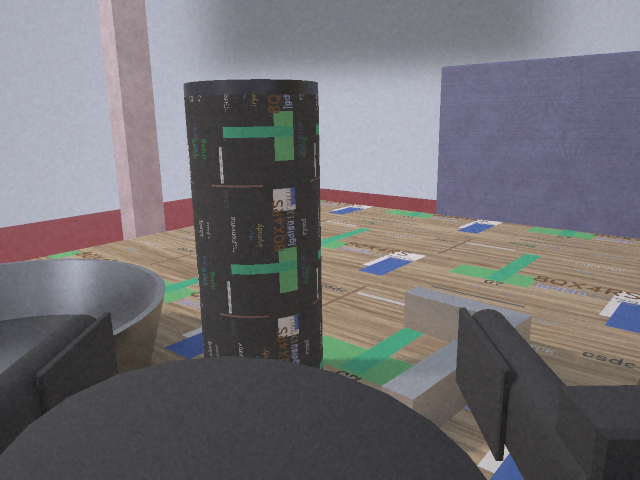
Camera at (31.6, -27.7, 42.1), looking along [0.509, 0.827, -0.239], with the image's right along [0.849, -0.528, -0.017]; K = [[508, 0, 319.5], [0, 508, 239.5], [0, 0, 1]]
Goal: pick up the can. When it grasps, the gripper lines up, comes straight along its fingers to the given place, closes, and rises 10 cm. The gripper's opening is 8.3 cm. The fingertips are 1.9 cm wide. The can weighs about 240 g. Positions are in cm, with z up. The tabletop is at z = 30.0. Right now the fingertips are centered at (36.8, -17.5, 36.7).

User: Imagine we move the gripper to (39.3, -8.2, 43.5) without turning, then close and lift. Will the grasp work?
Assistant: Yes.

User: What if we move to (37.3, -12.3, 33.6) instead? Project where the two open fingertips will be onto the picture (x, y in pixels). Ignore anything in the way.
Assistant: (110, 372) and (349, 370)

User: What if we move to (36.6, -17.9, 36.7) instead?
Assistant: (106, 357) and (461, 353)

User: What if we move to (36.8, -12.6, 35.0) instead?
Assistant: (92, 339) and (342, 336)

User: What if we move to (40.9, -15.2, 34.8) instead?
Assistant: (237, 343) and (488, 339)

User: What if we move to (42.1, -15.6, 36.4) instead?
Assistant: (274, 294) and (527, 290)

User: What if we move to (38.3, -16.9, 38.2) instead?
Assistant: (162, 272) and (480, 267)
